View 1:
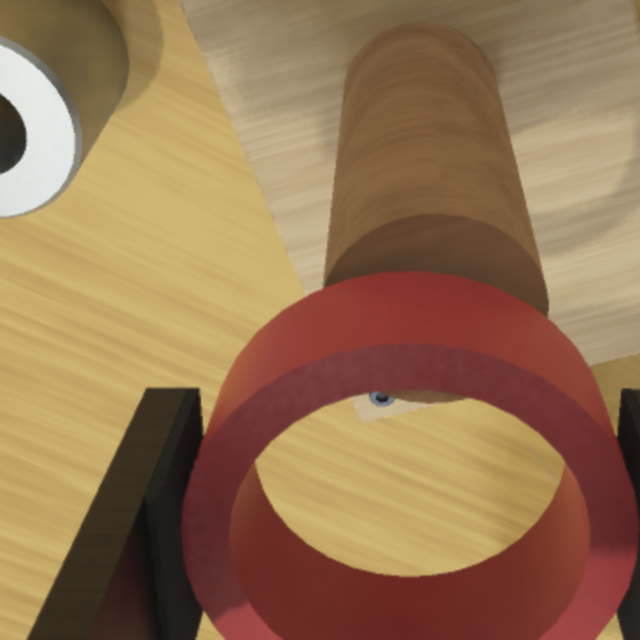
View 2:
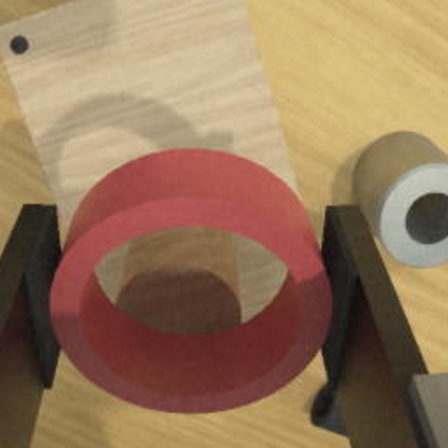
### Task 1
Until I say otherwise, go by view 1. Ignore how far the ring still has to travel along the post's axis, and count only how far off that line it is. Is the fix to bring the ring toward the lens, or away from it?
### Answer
Toward the lens, 12.9 mm.

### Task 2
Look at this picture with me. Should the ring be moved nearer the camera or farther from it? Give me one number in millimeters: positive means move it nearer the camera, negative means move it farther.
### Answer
+12.9 mm

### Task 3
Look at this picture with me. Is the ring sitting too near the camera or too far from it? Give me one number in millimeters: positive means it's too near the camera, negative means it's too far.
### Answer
-12.9 mm

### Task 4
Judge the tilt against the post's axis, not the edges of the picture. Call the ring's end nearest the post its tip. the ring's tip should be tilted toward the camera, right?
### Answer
yes

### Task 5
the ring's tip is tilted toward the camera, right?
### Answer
no

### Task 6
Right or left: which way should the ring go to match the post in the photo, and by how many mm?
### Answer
Right, 2.8 mm

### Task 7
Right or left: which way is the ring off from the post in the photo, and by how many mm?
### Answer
Left, 2.8 mm
